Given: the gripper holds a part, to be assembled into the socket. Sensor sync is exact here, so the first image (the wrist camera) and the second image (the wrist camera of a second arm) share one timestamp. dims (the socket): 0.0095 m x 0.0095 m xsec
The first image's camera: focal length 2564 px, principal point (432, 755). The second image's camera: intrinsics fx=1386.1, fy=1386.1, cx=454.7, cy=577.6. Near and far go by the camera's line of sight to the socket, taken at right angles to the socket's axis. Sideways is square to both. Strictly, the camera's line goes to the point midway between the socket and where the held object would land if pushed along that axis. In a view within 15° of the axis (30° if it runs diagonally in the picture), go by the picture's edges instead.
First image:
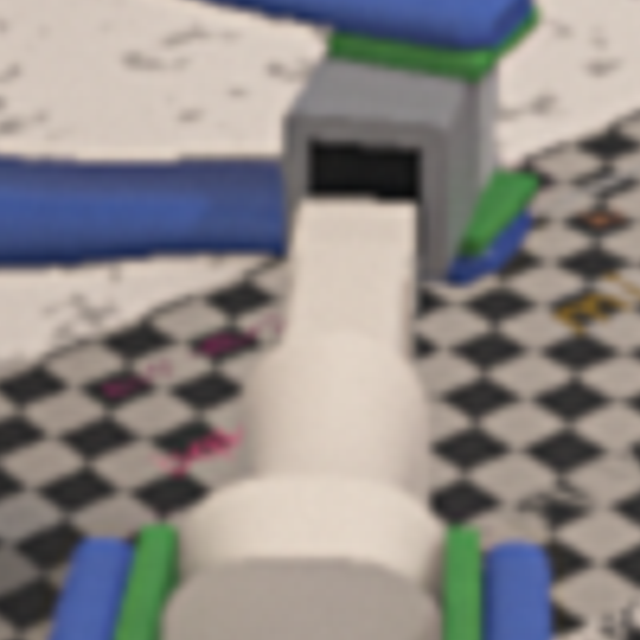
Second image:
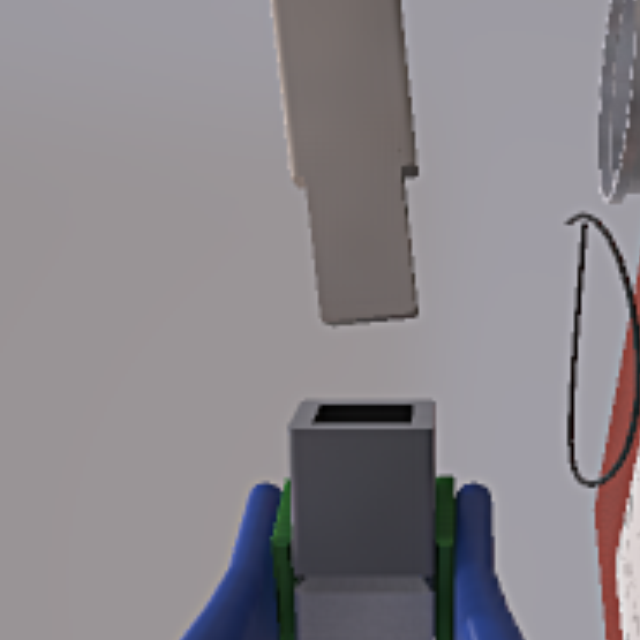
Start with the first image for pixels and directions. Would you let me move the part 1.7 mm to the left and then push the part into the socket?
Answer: No. Swing the part's back end 7 degrees to the left and 10 degrees away from the viewer, pivoting on its tip. Then make that move, and slide it straight in.
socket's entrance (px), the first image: (364, 197)
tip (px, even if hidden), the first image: (358, 255)
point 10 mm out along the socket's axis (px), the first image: (336, 250)
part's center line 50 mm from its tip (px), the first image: (325, 537)
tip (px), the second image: (371, 320)
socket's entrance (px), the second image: (364, 413)
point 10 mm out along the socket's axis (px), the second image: (362, 311)
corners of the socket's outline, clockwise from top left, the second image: (320, 404), (414, 404), (411, 424), (311, 424)
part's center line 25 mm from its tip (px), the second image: (342, 53)
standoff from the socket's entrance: 8.9 mm
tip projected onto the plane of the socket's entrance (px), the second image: (373, 410)
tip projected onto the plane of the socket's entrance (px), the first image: (383, 207)
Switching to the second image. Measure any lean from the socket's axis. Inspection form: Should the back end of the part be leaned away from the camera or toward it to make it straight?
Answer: The back end should be leaned 11° toward the camera.
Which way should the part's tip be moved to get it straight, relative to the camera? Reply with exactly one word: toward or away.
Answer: away
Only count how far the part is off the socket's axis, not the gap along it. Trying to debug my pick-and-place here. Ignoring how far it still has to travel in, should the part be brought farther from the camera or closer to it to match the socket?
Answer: Closer
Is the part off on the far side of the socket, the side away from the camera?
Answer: Yes
